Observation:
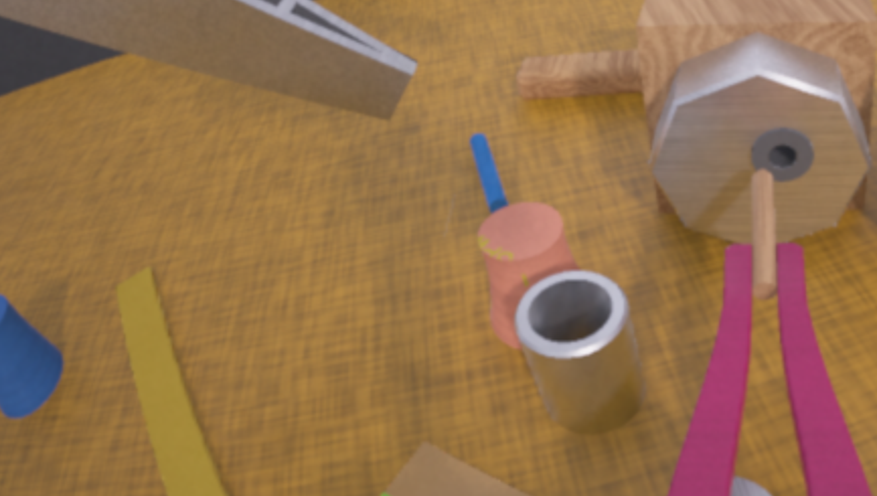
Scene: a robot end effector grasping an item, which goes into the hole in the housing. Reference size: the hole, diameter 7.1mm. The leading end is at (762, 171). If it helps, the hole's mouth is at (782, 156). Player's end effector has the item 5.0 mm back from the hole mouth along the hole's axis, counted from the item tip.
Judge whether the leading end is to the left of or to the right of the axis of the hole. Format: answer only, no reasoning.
left
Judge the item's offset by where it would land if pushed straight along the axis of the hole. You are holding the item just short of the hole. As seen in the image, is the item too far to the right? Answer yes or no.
No
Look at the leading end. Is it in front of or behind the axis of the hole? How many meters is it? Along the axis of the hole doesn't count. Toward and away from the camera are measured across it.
0.001 m behind
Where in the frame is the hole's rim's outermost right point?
(796, 156)
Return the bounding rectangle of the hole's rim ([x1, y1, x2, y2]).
[768, 145, 796, 168]
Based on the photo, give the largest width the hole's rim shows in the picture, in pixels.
28
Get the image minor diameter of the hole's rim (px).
23
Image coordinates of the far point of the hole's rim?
(782, 168)
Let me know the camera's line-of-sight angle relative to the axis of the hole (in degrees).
36
